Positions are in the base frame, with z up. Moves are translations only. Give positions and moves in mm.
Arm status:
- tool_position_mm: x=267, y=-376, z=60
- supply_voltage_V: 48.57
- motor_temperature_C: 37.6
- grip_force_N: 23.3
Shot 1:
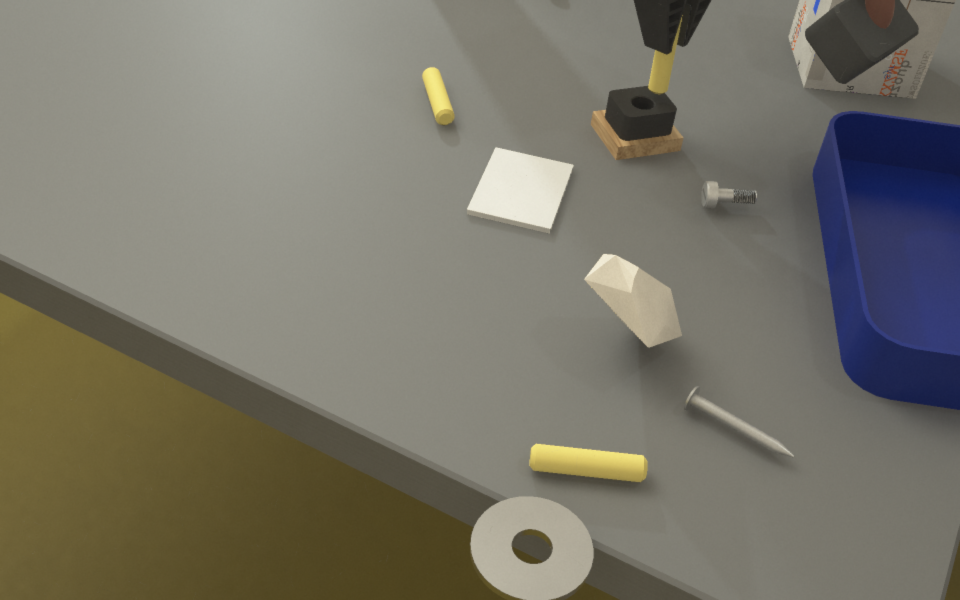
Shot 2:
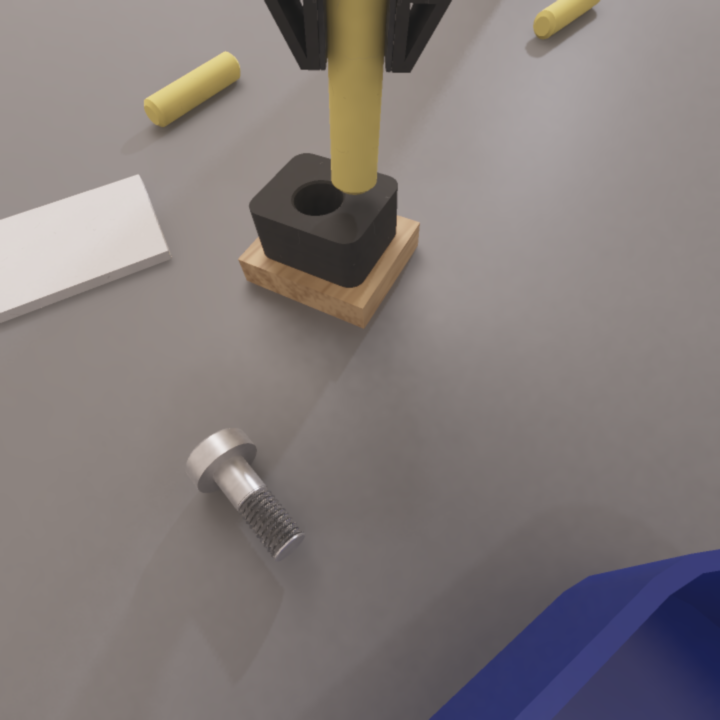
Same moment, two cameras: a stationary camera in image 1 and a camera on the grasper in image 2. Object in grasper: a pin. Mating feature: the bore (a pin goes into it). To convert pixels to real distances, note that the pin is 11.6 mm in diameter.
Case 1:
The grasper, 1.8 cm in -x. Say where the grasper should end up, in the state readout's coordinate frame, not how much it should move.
x=249, y=-376, z=60
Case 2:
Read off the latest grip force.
23.3 N
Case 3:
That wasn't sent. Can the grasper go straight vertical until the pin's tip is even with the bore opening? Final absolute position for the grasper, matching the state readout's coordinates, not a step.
x=267, y=-376, z=55
